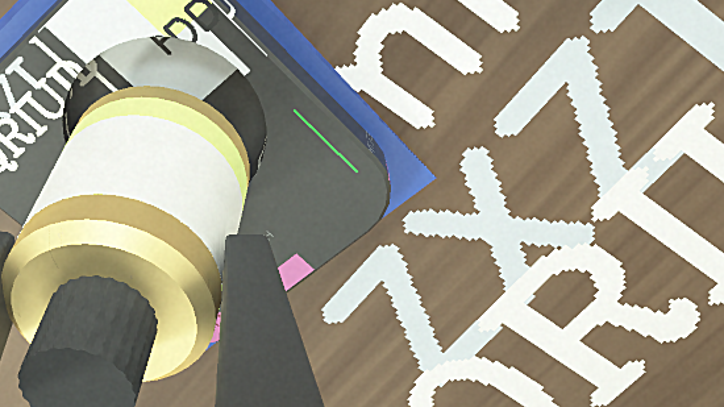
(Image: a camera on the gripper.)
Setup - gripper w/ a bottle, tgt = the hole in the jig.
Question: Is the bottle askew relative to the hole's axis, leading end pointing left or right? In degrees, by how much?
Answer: Right, 4 degrees

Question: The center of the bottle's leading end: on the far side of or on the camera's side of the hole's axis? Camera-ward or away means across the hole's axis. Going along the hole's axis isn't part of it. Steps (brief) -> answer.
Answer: Leading end at (162, 157), hole at (164, 132)
Gap along the axis ≈ 1.7 mm
Pushed straight in, it lands at (164, 152)
Its miss has a component of 19.0 px away from the camera
Scale that way ≈ 5.76 px/mm
Offset = 19.0 / 5.76 = 3.3 mm
Answer: Far side

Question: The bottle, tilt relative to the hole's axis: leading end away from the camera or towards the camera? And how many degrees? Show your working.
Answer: If it were straight, the bottle would be seen about 29° from end-on
It's seen about 36° from end-on
Its back end leans 36 - 29 = 7° away from the camera, so its leading end points towards the camera
Answer: Towards, 7 degrees

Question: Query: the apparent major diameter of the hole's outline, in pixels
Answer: 205 px

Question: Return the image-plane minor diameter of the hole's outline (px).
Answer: 179 px

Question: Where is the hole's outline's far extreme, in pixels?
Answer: (144, 215)

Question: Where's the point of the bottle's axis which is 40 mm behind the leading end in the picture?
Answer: (93, 345)

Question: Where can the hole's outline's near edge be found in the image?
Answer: (186, 40)

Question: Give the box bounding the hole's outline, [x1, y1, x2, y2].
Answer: [62, 37, 266, 218]

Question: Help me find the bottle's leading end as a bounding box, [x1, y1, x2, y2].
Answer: [88, 91, 237, 218]

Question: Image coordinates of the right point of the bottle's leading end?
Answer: (236, 178)

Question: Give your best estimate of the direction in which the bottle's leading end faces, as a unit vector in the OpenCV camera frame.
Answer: [0.12, -0.59, 0.80]

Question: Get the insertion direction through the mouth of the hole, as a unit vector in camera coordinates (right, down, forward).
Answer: [0.02, -0.51, 0.86]

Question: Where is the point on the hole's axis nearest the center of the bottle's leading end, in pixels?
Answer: (163, 138)

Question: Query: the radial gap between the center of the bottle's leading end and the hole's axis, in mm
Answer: 3.3 mm
